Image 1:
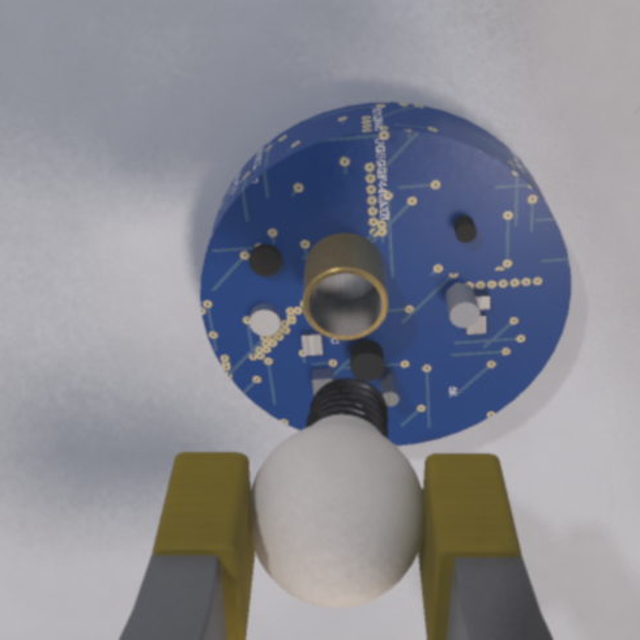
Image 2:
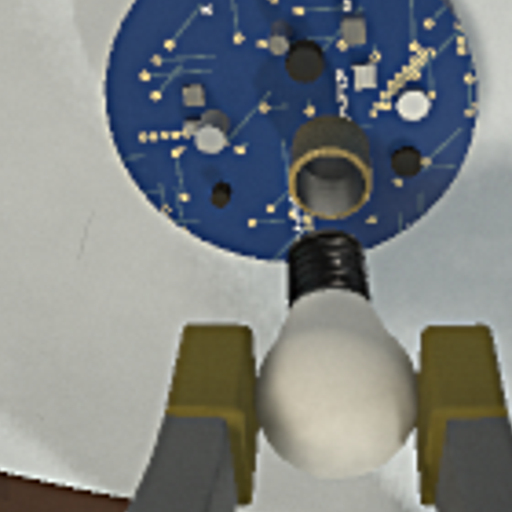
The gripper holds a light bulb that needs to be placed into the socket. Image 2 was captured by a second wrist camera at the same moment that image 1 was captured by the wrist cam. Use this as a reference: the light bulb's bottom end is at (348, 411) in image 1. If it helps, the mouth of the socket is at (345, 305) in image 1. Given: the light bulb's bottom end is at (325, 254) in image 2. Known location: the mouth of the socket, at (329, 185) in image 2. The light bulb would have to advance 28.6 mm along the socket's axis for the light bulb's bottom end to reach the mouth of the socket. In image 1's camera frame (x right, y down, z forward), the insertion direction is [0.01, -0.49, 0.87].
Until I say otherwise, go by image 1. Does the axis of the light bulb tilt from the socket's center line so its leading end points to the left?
no
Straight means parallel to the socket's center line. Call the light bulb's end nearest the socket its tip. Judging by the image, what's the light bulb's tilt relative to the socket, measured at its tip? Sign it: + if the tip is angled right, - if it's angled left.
3.8°
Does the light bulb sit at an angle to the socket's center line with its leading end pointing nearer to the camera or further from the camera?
further
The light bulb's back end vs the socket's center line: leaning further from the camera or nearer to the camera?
nearer
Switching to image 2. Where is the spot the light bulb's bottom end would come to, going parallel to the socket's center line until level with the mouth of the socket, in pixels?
(327, 169)
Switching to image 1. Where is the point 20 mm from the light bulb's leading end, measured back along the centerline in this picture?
(341, 475)
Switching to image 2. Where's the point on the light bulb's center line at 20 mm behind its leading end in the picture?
(332, 346)
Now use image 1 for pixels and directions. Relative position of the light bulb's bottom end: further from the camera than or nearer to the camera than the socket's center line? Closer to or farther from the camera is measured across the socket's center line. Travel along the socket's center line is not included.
further
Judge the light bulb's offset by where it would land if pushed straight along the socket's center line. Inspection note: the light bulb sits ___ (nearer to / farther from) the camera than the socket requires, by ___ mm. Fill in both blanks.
Farther from, 3.8 mm
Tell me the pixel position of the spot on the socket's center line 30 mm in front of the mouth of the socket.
(346, 399)
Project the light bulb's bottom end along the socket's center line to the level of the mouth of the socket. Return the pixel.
(347, 321)
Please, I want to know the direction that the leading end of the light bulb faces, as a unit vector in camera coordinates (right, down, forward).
[0.08, -0.32, 0.94]
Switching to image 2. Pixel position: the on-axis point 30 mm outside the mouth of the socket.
(328, 276)
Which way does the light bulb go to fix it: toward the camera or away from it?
Away from the camera, 3.8 mm.
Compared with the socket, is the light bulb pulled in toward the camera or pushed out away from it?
Pulled in
